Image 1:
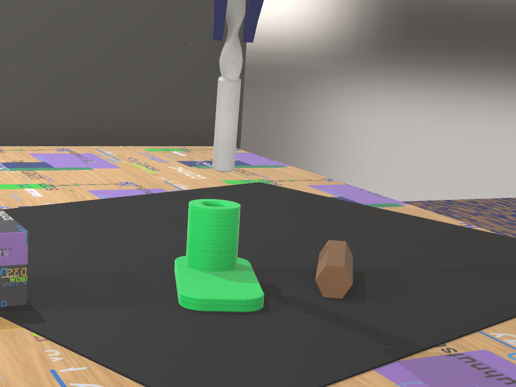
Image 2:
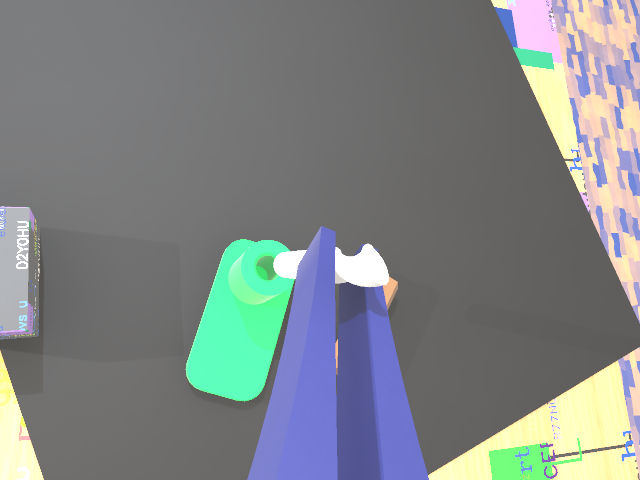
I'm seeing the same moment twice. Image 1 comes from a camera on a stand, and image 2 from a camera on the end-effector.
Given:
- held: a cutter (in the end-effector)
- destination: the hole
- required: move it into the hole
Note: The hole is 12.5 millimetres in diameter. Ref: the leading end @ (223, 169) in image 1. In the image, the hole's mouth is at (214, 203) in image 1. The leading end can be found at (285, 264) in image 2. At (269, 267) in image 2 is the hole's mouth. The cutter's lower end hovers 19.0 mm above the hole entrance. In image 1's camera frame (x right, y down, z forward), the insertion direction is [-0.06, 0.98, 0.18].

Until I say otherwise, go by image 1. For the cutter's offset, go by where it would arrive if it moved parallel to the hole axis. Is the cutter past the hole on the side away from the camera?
No

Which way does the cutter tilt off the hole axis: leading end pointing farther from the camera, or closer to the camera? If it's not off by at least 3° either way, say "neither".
farther

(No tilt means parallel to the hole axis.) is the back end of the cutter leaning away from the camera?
no

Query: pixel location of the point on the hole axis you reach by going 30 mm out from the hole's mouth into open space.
(217, 147)

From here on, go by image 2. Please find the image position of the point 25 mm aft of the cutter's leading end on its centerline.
(298, 264)

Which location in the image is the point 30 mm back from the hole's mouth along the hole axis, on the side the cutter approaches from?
(286, 254)

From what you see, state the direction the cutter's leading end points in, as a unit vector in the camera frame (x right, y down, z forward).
[-0.27, 0.04, 0.96]

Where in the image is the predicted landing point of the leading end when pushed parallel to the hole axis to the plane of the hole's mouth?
(274, 272)

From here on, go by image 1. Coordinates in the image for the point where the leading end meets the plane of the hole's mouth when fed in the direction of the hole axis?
(221, 204)

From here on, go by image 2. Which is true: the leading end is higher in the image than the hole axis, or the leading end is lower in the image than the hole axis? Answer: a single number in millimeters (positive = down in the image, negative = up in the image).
2.2

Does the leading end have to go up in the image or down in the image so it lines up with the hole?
up
